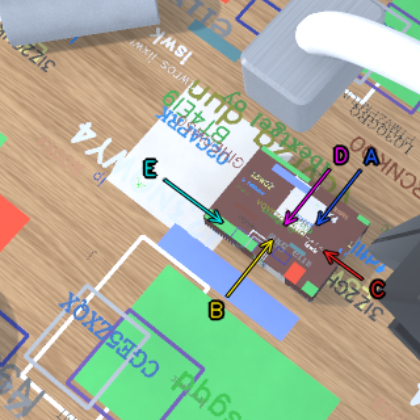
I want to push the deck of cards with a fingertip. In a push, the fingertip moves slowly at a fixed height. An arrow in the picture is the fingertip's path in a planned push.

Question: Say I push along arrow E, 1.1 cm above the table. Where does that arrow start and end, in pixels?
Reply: From [164, 180] to [221, 221]

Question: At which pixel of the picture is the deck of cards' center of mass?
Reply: [286, 223]

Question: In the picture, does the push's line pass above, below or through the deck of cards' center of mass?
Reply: Below it

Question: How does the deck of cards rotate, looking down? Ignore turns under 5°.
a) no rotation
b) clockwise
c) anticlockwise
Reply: c
